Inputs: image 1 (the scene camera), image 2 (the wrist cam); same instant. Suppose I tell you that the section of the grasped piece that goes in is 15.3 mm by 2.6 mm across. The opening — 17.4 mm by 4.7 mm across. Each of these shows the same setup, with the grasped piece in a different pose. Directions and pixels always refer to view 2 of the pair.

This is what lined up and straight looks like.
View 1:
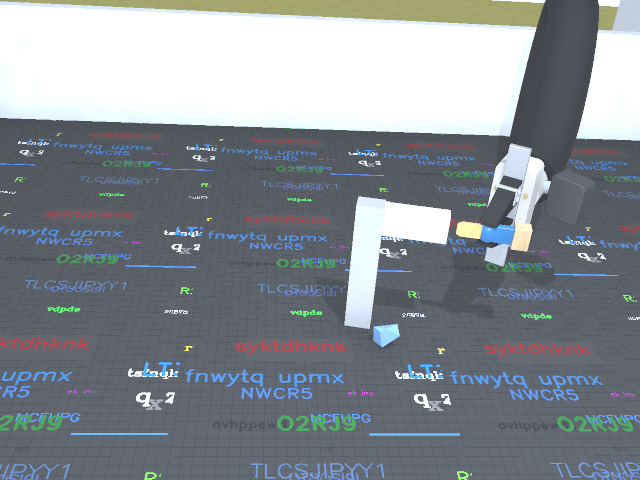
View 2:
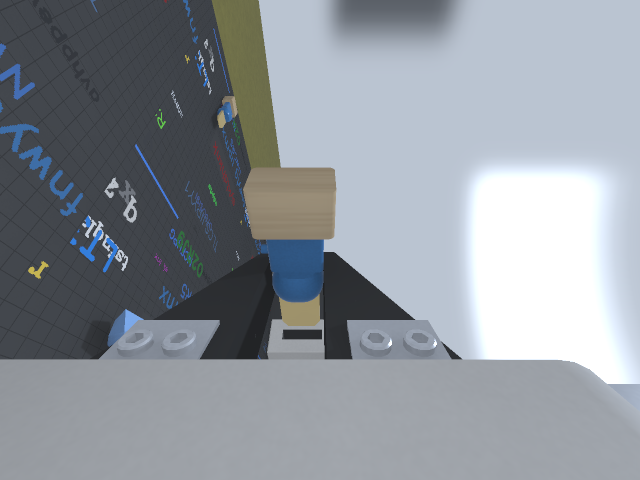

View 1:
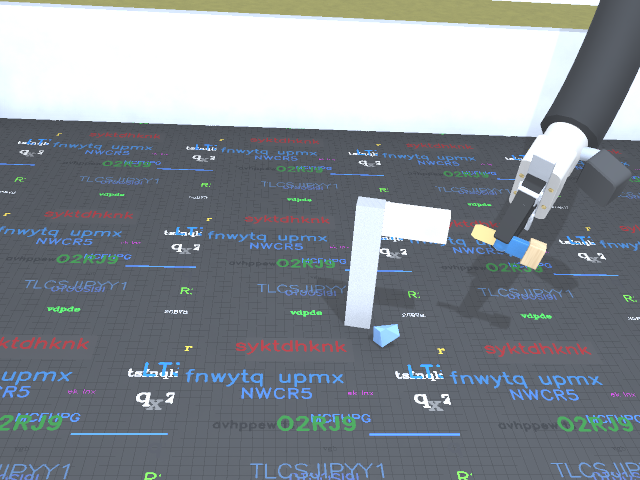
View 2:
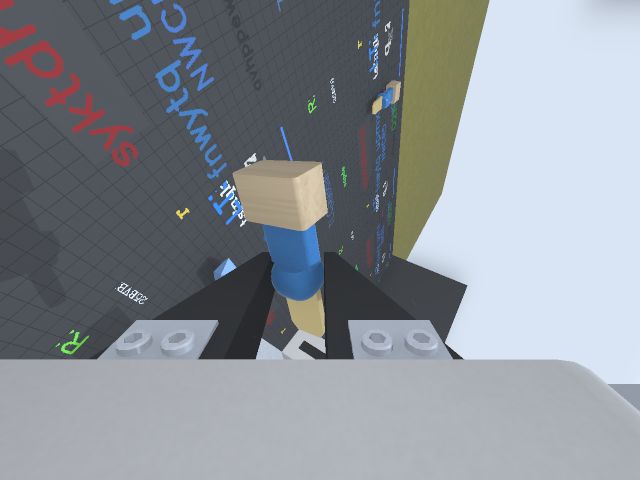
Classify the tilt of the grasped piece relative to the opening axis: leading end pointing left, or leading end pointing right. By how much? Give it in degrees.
3° right
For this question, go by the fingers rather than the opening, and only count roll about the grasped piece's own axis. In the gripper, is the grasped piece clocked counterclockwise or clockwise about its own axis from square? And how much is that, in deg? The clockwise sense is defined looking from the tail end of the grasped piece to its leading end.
32° clockwise
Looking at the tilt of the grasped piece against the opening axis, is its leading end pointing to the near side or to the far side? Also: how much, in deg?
15° to the near side
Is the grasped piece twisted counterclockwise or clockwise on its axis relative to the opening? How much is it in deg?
3° counterclockwise
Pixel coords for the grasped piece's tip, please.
(310, 331)
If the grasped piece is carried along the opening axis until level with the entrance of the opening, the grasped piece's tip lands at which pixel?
(314, 356)
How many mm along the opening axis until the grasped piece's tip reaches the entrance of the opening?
23 mm

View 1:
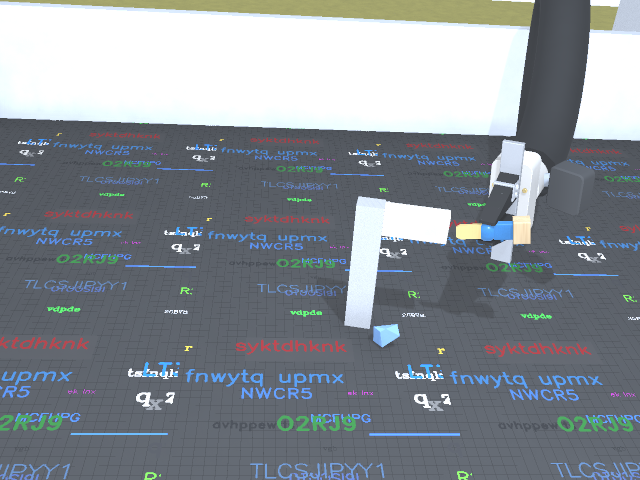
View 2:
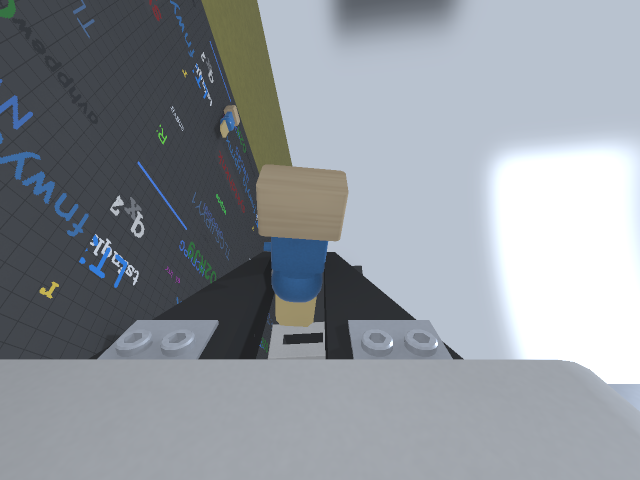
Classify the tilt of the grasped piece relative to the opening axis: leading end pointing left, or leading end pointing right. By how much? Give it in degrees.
11° left
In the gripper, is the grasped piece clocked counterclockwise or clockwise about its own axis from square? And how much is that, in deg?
0°
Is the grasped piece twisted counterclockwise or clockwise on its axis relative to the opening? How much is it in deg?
0°
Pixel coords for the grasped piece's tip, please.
(294, 324)
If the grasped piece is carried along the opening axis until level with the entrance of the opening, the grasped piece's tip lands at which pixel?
(297, 334)
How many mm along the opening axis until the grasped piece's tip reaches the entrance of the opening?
8 mm

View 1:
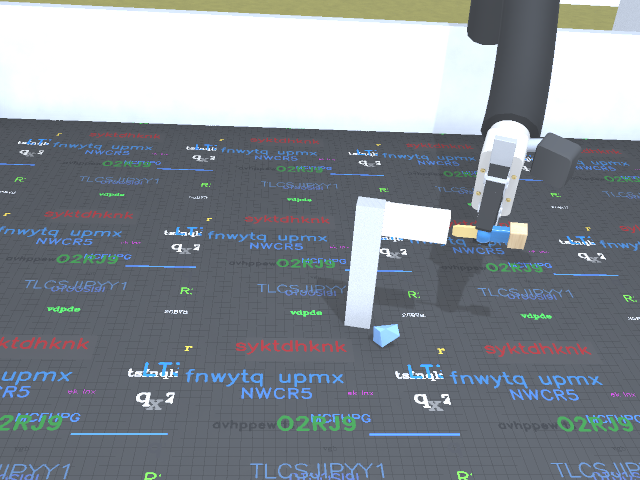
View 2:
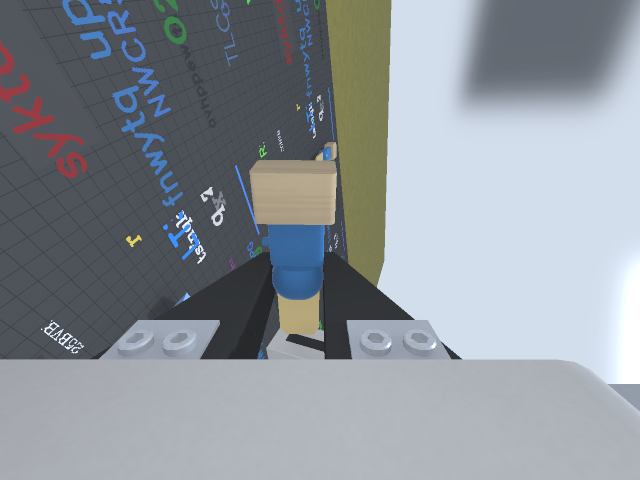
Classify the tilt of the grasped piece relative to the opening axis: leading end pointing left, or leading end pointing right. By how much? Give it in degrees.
3° left
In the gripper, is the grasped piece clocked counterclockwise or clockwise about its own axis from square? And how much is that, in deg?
0°
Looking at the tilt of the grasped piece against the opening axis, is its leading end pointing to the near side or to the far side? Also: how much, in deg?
1° to the far side
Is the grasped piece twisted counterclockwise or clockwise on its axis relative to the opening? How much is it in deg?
21° counterclockwise
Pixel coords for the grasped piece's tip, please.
(299, 332)
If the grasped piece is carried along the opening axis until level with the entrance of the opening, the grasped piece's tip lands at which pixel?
(300, 339)
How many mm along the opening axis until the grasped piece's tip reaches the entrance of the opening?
4 mm

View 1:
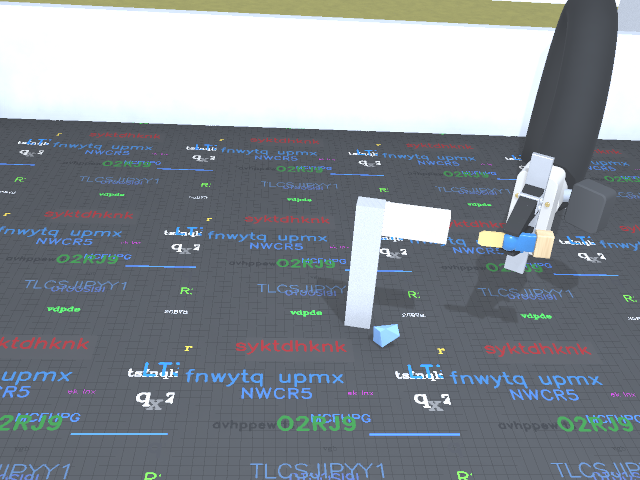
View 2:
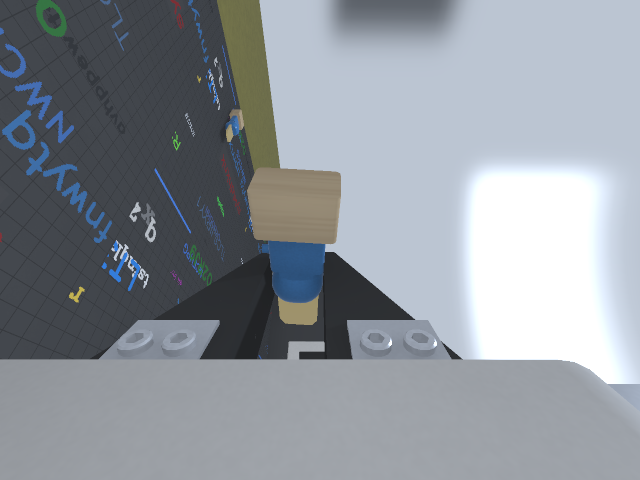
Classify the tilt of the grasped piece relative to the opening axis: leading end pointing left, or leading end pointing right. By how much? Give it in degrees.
2° left
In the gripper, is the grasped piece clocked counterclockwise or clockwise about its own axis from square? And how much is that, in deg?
3° clockwise
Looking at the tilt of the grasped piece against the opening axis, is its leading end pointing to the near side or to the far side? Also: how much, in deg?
1° to the far side
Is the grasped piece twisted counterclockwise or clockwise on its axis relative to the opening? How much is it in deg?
3° clockwise
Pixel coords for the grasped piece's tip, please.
(298, 322)
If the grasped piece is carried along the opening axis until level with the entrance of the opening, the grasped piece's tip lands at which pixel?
(301, 357)
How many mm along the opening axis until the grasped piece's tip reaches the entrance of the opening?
30 mm
